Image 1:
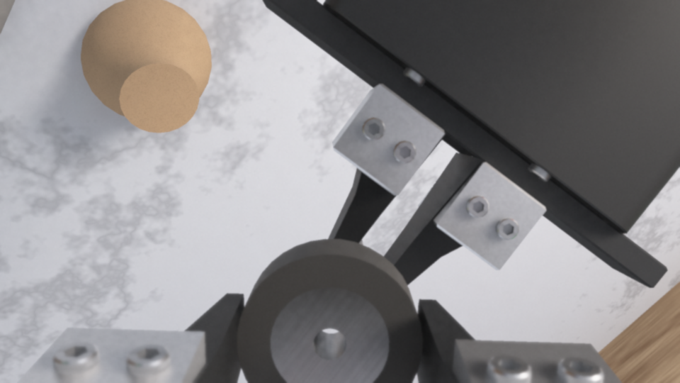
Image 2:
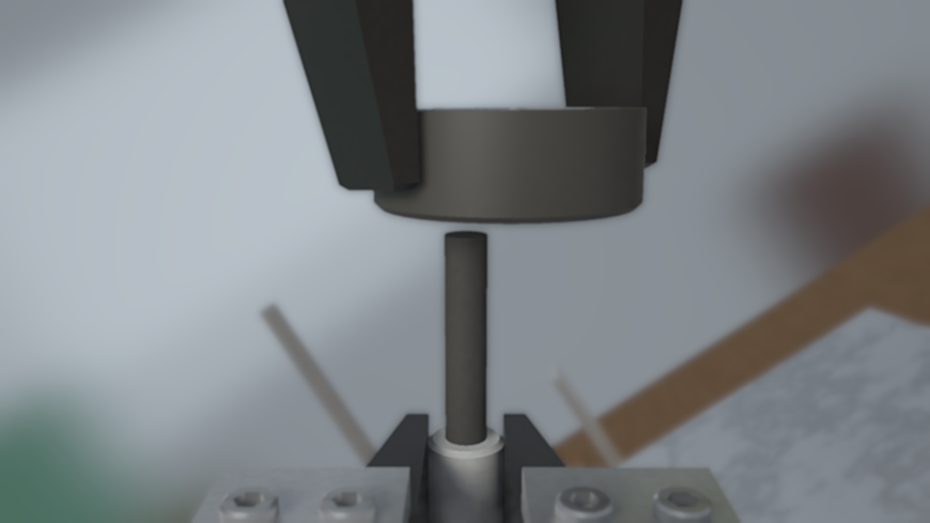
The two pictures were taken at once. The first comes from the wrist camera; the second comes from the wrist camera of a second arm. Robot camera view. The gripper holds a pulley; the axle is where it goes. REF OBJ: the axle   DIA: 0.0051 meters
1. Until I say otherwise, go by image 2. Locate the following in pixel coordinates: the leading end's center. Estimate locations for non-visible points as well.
(507, 205)
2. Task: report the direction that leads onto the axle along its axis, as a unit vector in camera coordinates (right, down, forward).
[0.00, 0.98, 0.22]
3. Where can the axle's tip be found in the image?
(466, 234)
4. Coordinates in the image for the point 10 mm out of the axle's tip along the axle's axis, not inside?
(466, 146)
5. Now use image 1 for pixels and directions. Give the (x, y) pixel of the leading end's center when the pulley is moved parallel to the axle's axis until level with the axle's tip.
(331, 313)
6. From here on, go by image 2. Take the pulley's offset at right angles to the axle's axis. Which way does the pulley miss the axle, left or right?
right
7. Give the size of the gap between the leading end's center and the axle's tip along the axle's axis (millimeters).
3.3 mm
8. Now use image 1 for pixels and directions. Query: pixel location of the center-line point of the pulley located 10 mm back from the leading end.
(329, 342)
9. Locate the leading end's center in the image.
(331, 319)
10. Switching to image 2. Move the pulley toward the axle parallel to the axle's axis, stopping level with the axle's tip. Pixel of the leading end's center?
(506, 234)
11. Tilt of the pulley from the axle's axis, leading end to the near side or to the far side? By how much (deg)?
near side, 1°
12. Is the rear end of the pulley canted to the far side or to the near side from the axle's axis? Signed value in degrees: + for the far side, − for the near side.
+1
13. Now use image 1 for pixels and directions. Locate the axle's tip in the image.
(351, 327)
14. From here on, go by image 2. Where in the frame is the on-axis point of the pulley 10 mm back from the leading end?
(507, 116)
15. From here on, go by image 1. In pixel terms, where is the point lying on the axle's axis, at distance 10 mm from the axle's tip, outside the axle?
(353, 348)
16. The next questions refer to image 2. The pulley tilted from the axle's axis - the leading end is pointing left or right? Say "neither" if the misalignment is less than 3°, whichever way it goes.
neither
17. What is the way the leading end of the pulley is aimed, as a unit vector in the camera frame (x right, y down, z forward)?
[0.01, 0.98, 0.20]
